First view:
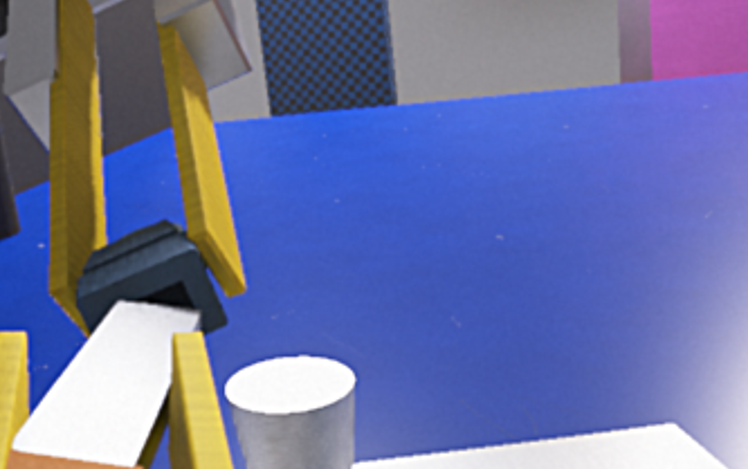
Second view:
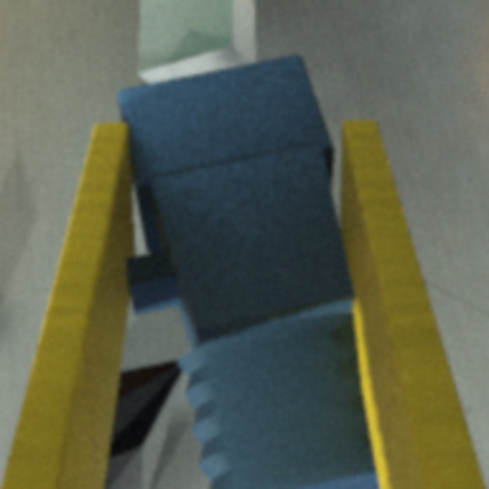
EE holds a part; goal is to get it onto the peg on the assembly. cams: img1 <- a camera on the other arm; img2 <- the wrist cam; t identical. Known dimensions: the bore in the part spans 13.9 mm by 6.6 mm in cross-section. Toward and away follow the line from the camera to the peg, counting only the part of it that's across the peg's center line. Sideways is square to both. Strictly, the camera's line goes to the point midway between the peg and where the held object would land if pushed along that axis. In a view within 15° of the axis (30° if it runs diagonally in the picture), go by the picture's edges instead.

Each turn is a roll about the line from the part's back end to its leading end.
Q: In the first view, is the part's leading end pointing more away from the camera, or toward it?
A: toward
